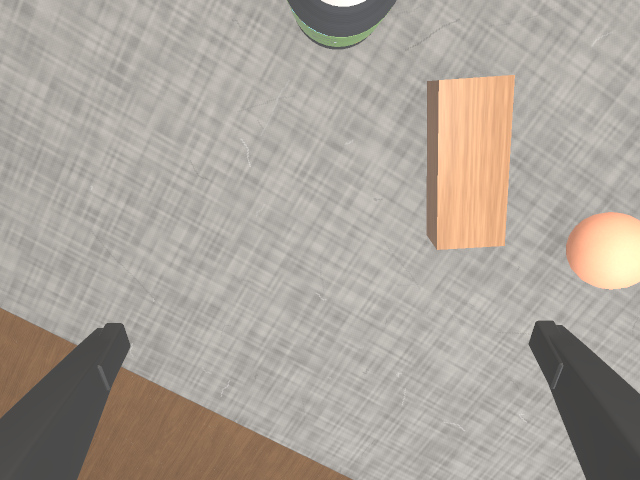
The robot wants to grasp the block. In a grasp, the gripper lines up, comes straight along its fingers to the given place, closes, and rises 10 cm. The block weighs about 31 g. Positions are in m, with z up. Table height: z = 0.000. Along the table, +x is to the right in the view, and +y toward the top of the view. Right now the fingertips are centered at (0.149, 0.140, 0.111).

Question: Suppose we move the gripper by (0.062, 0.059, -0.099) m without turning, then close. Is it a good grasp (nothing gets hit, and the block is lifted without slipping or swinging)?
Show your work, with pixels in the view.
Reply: Open fingertips: (344, 101) and (598, 98)
Their height above the table: 0.012 m
Way in: clear.
The fingers overlap it by 0.012 m from their tips.
Width at the pads: 0.030 m
Once gripped, the pads press on it head-on.
Weight: about 31 g
Center of mass: (465, 163)
The pads can hold that.
Answer: Yes

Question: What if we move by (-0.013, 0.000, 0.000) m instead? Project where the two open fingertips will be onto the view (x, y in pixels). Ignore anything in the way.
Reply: (79, 334) and (482, 331)

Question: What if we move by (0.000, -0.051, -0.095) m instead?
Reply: (217, 329) and (436, 328)

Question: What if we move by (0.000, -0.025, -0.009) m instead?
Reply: (150, 391) and (507, 390)

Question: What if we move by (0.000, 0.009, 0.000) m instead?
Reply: (123, 304) and (535, 302)

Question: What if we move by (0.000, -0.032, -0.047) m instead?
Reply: (187, 345) and (468, 344)
